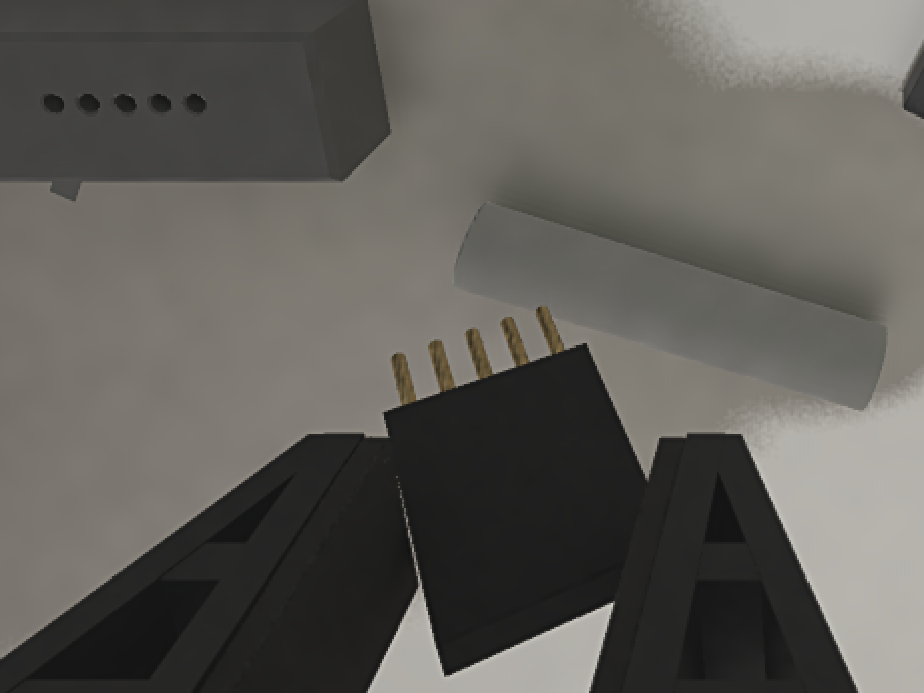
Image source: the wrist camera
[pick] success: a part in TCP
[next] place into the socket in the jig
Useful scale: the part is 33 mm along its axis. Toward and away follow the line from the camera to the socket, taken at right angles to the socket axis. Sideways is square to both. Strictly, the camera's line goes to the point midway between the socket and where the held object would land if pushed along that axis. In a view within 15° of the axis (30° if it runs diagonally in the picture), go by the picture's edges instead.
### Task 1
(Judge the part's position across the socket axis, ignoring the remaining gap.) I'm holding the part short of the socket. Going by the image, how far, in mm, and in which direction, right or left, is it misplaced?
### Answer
39.2 mm, right
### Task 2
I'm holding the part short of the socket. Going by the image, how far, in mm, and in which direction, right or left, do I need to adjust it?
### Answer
39.2 mm, left
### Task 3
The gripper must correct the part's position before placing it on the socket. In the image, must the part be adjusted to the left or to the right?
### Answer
To the left
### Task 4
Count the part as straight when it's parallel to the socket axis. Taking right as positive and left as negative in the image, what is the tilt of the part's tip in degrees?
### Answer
-28°
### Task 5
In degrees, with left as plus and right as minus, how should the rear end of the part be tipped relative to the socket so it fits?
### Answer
+28°
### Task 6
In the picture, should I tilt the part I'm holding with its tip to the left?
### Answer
No
